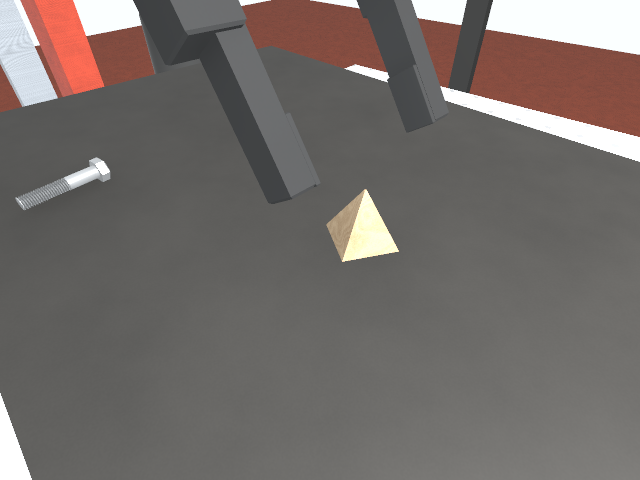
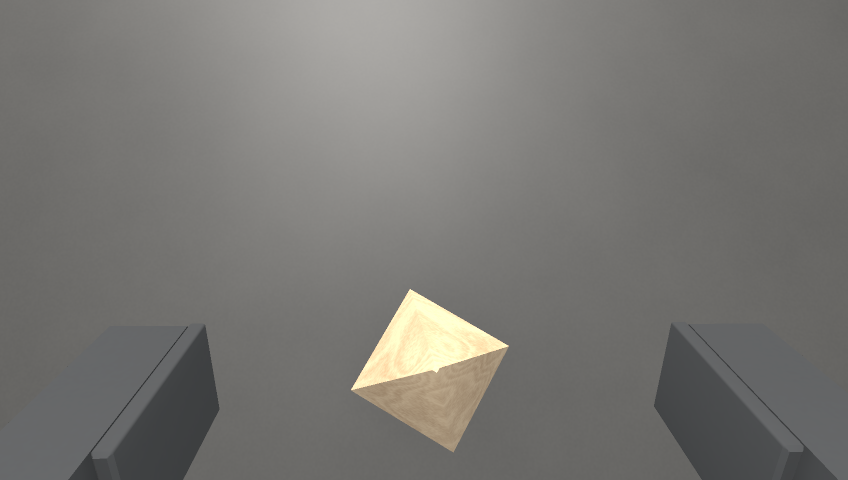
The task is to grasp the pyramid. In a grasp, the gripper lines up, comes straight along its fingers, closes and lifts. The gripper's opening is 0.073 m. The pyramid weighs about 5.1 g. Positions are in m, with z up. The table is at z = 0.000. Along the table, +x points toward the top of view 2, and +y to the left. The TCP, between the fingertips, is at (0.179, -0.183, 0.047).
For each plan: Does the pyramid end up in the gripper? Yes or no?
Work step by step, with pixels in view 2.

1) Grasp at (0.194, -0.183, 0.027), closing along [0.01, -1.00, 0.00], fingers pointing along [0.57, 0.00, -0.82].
Open fingertips: (257, 294) and (607, 293)
Their height above the table: 0.027 m
Way in: clear.
Between the pads: nothing. They close 0.002 m to the side of it.
Answer: No
